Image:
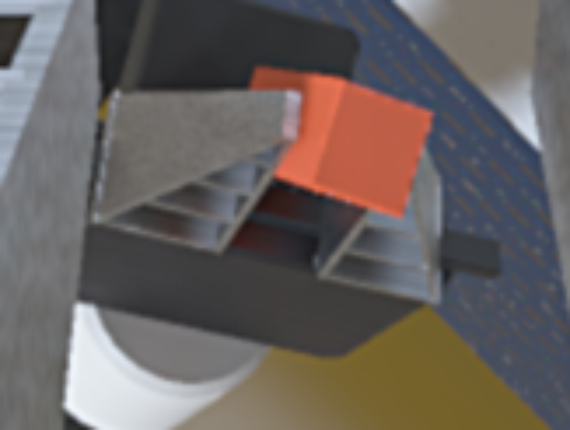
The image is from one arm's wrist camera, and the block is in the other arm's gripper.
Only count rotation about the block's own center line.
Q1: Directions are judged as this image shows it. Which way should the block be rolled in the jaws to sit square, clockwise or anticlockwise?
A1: Anticlockwise
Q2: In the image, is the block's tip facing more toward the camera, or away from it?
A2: Toward
